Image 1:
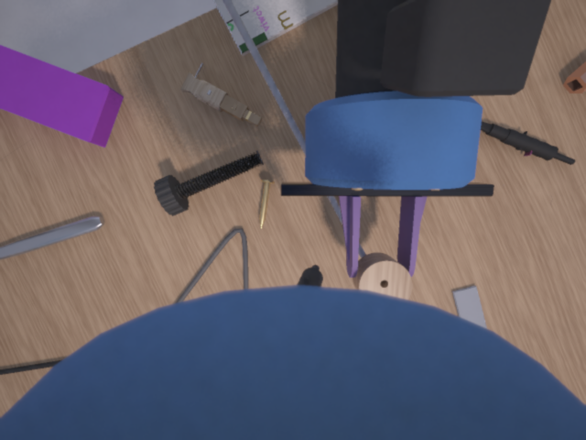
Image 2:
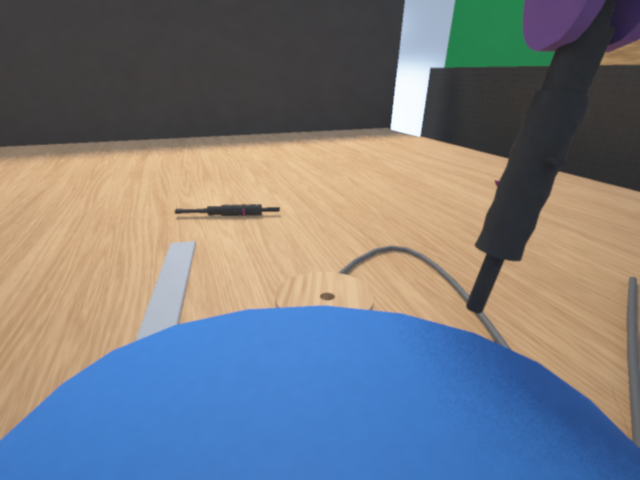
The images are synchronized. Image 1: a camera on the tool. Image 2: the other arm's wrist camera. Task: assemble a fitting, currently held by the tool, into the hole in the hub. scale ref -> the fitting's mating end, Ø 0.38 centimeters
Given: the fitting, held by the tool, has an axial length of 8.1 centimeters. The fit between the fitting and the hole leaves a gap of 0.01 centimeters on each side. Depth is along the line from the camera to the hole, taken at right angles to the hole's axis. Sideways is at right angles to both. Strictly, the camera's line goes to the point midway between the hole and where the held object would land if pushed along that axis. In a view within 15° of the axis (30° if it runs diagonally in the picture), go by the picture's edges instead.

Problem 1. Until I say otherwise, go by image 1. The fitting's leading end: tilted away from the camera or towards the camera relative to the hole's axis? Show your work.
Leading end at (315, 268)
20 mm back along its center line: (310, 282)
If it were straight, that would be at (318, 282)
The difference has a component of 4.0 px towards the camera
At about 2.35 px/mm, that's 4.0 / 2.35 = 1.7 mm
Its rear end leans asin(1.7 / 20) = 5° that way, so its leading end points away from the camera
Answer: Away

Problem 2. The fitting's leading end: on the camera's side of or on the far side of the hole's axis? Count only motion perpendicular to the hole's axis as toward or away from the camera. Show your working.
Image 1: leading end at (315, 268), hole at (384, 284)
Image 2: leading end at (473, 309), hole at (327, 296)
Let g be the gap along the axis, d the offset away from image 1's camera, and s the offset to the right in image 1
s ≈ -24.9 mm
In image 1 it looks -25.0 mm out along the axis: 0.43 g + 0.89 d + 0.17 s = -25.0
In image 2 it looks -2.0 mm out along the axis: 0.86 g + 0.43 d - 0.26 s = -2.0
Solving: g = 2.4 mm, d = -24.5 mm
Answer: Camera's side

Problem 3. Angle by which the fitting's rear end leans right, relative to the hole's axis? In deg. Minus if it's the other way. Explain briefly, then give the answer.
Leading end at (315, 268)
20 mm back along its center line: (310, 282)
If it were straight, that would be at (318, 282)
The difference has a component of 7.0 px left
At about 2.41 px/mm, that's 7.0 / 2.41 = 2.9 mm
Its rear end leans asin(2.9 / 20) = 8° that way, so its leading end points right
Answer: -8

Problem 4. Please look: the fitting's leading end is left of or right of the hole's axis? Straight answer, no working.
Left
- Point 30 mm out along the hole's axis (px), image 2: (330, 181)
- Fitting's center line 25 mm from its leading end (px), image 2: (515, 206)
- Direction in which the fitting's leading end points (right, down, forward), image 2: [-0.18, 0.92, 0.35]
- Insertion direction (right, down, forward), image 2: [-0.01, 0.94, 0.35]
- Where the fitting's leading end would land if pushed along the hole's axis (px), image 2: (471, 318)
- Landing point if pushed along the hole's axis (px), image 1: (315, 266)
